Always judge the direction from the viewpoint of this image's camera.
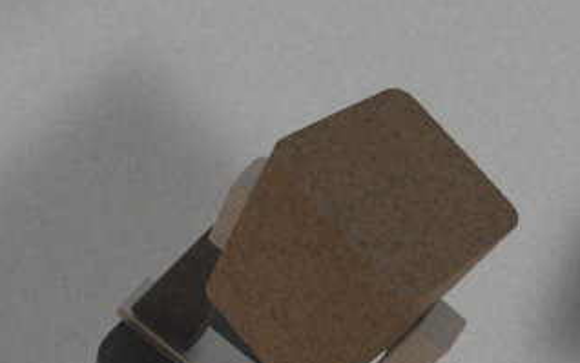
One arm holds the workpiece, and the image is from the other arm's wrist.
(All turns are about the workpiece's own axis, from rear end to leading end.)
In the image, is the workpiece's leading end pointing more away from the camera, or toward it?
Toward
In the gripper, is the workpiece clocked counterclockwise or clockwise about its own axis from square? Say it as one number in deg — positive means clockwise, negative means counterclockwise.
12
